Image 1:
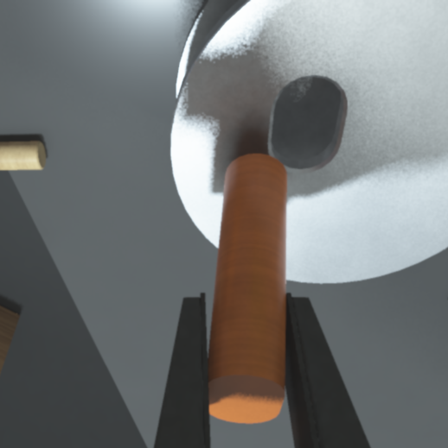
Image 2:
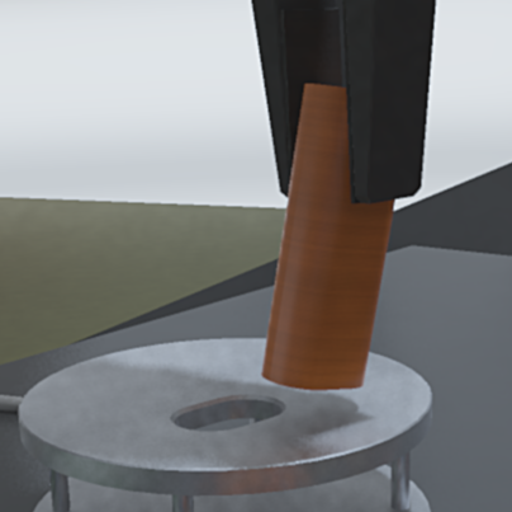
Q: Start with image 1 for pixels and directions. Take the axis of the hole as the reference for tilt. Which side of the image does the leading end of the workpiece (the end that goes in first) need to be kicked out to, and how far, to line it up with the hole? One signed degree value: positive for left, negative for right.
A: 6°

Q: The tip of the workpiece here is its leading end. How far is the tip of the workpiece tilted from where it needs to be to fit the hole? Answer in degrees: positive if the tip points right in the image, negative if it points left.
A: +6°

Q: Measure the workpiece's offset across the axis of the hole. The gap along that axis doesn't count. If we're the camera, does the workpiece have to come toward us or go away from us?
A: toward us

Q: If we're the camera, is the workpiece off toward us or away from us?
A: away from us

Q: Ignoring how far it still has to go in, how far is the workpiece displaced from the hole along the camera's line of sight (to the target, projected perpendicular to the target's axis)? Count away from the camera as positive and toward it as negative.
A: +12.2 mm

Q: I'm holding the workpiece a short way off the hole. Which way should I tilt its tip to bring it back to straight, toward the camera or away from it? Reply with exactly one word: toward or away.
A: away

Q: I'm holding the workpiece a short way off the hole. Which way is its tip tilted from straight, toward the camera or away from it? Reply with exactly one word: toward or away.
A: toward

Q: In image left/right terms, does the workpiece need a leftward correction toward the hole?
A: No

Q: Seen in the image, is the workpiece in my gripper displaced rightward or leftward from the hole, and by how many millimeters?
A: Leftward, 17.3 mm

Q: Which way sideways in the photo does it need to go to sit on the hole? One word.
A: right
